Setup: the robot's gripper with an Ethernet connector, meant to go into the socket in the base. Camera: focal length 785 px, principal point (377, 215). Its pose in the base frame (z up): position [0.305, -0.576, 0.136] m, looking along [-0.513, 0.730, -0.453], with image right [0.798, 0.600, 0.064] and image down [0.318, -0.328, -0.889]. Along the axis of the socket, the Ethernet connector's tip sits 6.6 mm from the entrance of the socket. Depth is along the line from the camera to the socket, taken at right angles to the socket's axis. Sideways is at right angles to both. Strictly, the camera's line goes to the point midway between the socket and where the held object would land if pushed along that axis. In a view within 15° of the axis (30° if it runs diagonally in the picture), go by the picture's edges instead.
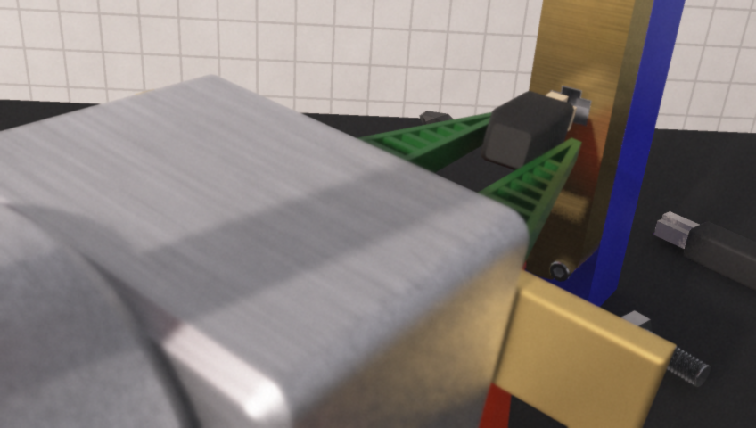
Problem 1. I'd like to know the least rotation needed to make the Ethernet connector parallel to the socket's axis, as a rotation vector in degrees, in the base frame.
[8, 0, -12]
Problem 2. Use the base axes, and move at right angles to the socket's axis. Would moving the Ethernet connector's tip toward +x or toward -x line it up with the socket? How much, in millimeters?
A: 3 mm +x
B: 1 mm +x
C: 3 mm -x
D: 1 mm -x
B
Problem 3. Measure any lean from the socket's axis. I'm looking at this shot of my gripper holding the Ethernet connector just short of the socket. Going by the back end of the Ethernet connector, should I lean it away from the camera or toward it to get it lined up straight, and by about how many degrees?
Away from the camera, 14.4°
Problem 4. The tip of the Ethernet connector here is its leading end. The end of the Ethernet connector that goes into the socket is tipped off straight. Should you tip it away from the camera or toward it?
toward
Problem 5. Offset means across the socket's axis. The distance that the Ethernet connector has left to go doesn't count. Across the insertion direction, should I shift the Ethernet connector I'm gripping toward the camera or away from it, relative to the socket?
I should shift it toward the camera.
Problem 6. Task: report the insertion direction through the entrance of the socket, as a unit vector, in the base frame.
[0.00, 1.00, 0.00]
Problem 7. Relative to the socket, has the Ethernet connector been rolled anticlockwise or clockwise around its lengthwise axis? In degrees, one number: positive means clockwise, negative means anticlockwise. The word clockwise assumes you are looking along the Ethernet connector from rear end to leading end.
5.2
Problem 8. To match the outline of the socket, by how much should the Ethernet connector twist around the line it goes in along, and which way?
Anticlockwise, 5.2°.
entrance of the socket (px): (568, 108)
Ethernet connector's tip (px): (554, 112)
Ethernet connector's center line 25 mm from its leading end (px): (534, 126)
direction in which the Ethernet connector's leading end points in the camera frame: [0.40, -0.27, 0.88]
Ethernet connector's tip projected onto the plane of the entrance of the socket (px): (564, 106)
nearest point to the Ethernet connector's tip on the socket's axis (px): (558, 113)
